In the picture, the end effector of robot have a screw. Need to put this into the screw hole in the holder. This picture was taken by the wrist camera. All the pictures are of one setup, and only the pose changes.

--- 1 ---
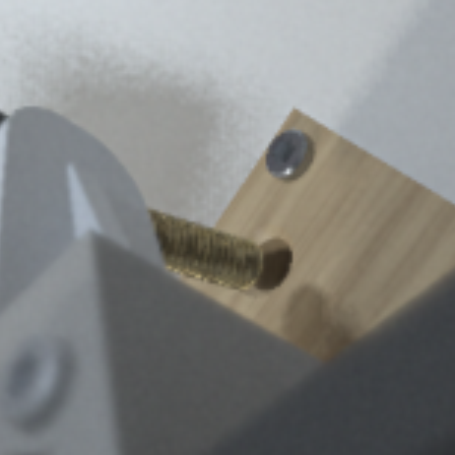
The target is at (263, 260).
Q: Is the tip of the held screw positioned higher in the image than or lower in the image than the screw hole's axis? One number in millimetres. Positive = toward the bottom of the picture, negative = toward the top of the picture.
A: 1
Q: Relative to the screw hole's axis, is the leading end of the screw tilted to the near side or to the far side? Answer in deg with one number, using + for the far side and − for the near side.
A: 2
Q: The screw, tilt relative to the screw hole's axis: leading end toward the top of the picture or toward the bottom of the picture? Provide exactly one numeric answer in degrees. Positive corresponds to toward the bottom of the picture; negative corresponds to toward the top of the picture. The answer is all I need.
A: -7
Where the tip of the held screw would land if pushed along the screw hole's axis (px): (306, 295)

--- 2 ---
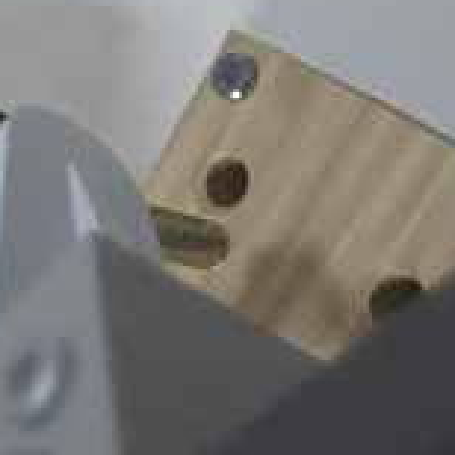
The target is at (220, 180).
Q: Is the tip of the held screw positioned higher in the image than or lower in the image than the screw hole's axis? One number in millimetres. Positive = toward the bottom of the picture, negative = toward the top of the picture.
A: 8
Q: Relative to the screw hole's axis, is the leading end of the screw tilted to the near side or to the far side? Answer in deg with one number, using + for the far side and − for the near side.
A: 0
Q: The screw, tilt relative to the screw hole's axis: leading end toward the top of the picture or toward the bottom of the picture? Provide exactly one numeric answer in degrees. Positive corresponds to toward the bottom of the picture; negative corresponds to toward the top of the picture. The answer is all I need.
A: 0
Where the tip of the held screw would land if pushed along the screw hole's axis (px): (265, 257)

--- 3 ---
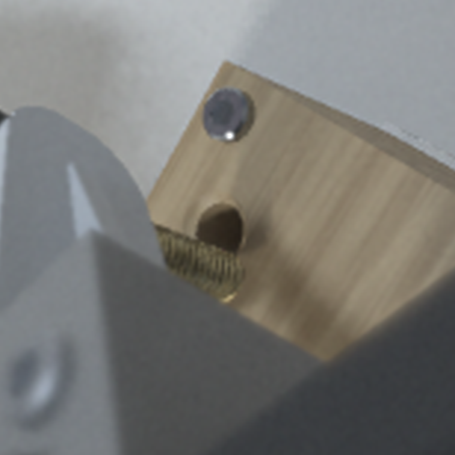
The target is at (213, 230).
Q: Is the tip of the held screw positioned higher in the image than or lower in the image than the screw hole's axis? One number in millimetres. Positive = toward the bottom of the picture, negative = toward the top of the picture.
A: 5
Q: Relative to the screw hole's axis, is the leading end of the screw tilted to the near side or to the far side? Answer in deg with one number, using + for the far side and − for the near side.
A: -7
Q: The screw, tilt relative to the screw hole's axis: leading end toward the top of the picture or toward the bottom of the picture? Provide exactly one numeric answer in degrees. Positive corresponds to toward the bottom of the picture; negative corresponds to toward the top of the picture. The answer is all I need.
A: 6
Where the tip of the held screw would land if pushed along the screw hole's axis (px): (240, 281)

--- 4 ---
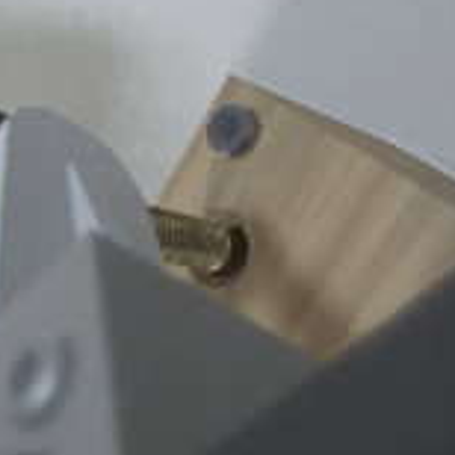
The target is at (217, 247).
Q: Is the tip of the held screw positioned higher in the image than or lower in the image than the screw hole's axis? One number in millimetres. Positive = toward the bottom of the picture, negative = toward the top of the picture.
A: 0
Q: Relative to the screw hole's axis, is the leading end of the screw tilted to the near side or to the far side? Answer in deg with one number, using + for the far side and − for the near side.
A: 0
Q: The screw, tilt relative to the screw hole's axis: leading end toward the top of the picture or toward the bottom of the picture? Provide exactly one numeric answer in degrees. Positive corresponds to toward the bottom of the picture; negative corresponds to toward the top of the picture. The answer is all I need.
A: 0
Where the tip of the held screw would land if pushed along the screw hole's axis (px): (217, 247)

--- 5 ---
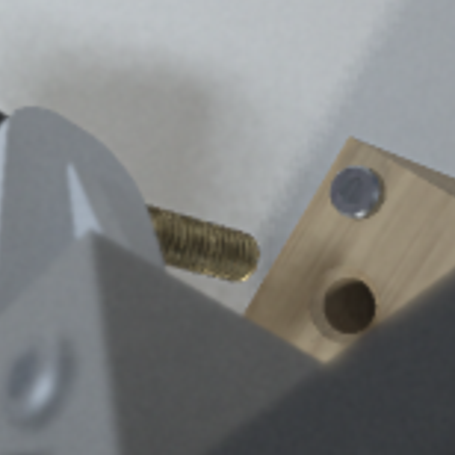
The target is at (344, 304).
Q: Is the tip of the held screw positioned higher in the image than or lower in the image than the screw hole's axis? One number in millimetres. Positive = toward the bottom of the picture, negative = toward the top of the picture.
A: -3
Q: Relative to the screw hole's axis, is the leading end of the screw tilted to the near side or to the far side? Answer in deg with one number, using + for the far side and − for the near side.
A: -10
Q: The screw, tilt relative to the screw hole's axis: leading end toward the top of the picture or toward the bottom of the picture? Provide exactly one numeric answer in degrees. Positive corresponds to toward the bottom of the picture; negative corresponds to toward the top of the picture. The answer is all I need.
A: 3
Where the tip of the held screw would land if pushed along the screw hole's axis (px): (327, 274)

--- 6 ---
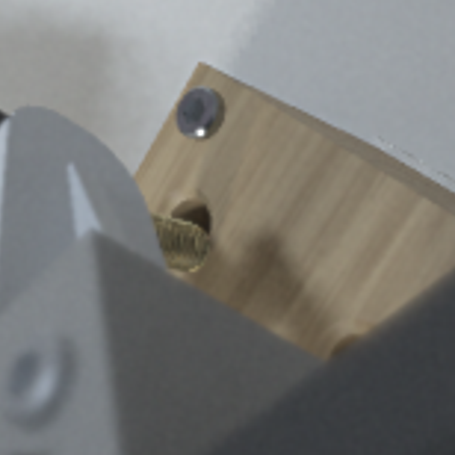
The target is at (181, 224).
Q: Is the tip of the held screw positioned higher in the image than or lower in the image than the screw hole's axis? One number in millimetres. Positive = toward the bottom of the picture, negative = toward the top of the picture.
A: 3
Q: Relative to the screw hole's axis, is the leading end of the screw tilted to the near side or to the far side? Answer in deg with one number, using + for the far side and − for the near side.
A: 8
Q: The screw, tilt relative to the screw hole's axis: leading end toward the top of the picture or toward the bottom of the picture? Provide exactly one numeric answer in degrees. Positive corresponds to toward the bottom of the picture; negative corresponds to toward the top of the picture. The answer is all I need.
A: -1
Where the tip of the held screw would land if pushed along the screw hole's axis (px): (197, 250)

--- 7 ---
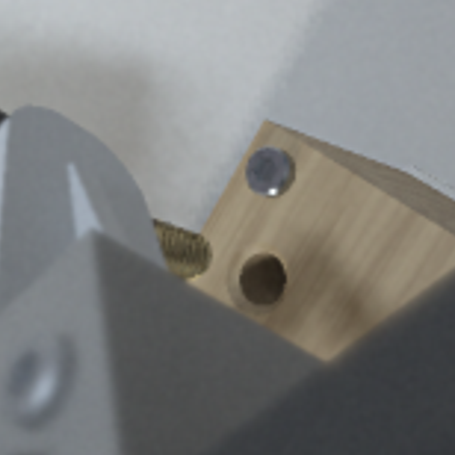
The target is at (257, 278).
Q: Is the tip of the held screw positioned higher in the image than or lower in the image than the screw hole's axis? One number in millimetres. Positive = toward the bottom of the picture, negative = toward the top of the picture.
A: -1
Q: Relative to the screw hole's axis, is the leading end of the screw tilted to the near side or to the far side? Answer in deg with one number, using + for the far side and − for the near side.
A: 3
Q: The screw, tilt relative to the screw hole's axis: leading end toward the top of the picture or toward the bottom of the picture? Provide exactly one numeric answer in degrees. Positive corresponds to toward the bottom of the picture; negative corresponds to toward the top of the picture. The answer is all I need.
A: 3
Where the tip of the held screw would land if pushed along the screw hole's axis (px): (265, 270)

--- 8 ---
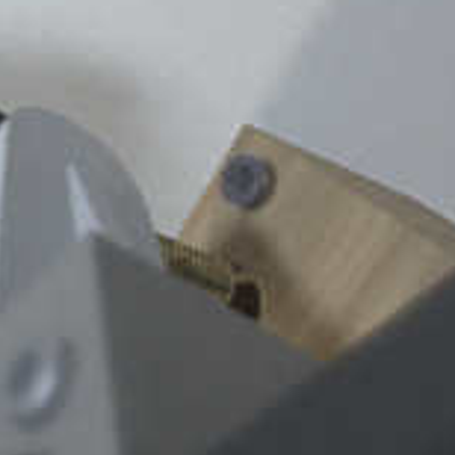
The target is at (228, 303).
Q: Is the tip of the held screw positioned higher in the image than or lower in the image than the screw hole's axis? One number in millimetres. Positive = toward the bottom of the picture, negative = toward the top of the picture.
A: -2
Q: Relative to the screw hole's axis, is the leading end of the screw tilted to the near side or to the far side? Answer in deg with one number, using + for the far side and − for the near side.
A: -4
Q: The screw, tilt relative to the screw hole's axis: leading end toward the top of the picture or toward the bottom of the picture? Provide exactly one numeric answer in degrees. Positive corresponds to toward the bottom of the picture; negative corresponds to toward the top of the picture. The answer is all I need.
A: 6
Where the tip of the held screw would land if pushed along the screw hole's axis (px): (218, 286)
